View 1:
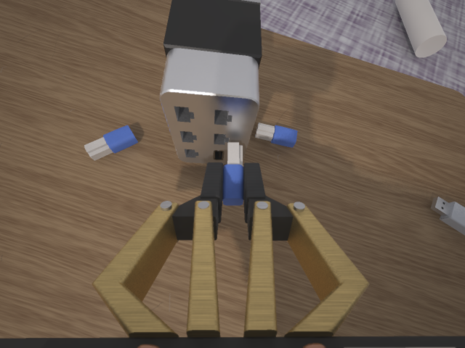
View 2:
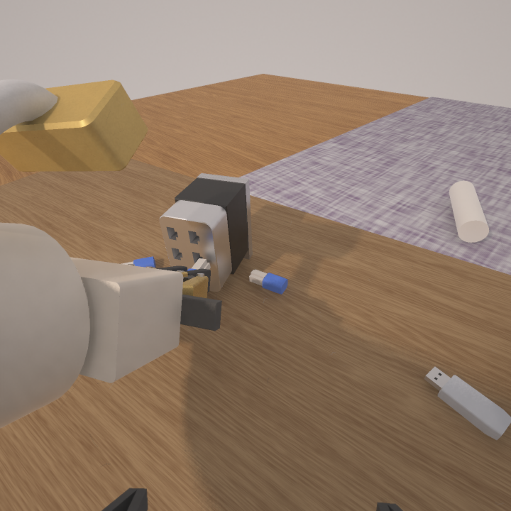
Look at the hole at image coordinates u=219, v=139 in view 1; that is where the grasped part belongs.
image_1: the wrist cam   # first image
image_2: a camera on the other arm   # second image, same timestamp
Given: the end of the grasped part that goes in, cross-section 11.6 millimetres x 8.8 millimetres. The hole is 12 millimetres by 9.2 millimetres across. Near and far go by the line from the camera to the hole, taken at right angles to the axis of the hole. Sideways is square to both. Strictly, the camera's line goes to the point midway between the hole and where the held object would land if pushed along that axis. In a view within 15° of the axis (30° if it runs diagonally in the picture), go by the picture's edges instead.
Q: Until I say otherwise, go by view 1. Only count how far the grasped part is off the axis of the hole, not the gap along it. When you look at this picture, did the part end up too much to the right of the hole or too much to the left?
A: right
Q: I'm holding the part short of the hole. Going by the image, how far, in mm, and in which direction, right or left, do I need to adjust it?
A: 8.6 mm, left
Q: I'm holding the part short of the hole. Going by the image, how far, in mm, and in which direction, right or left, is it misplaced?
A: 8.6 mm, right
